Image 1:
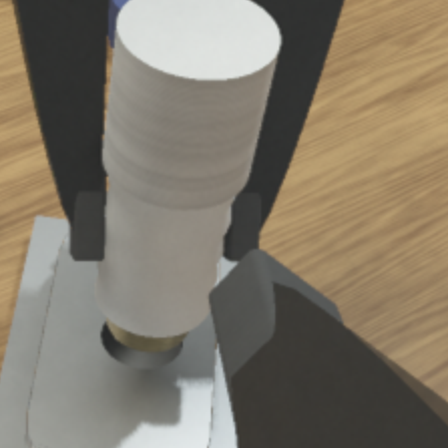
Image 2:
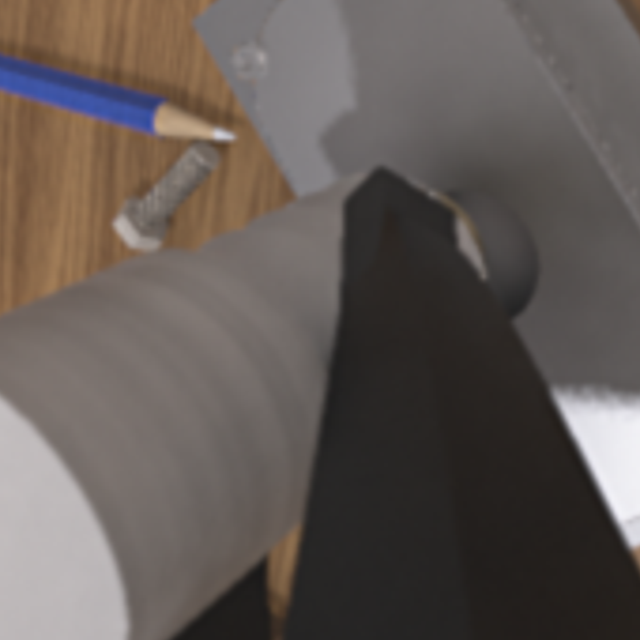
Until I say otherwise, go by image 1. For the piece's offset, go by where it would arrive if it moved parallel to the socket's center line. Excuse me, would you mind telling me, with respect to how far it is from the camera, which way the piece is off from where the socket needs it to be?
Too near the camera
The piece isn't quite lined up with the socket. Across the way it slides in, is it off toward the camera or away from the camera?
toward
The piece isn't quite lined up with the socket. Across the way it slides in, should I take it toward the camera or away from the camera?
away
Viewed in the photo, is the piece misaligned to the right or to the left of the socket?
Right
